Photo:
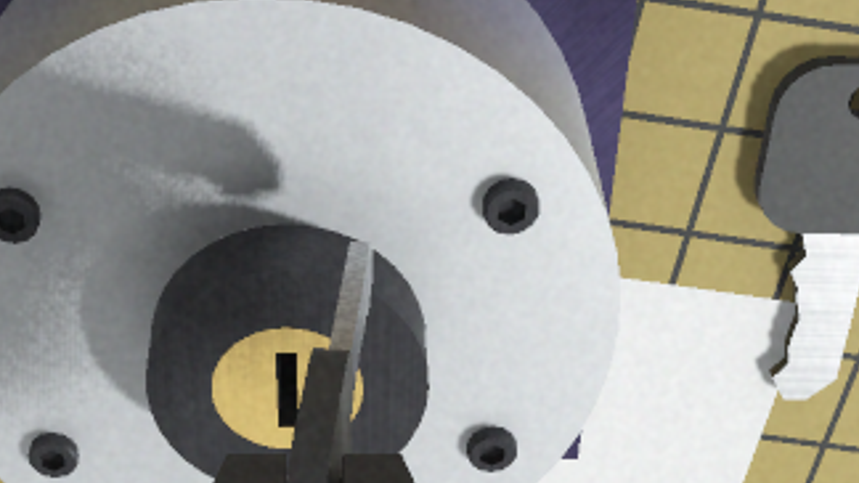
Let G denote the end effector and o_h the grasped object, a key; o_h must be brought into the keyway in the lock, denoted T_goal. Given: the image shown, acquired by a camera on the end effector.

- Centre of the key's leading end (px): (362, 266)
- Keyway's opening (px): (287, 390)
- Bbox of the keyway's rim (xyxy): [275, 352, 298, 426]
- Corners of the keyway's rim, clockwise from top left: (275, 352), (296, 352), (298, 426), (278, 426)
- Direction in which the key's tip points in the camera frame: [0.14, -0.70, 0.70]
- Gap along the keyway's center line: 2 mm
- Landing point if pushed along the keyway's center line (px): (362, 254)
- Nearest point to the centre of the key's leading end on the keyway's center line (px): (286, 402)

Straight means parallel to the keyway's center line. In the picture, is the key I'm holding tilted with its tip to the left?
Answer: No

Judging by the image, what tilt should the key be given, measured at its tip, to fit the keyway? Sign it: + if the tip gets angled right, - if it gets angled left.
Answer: -7°

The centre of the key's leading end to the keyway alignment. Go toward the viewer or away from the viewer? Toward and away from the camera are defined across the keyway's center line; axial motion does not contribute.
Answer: Away

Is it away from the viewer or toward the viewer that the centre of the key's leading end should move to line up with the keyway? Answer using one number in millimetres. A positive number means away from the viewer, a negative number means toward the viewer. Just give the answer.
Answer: 16

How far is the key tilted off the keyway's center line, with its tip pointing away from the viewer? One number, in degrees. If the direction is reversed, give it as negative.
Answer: 0
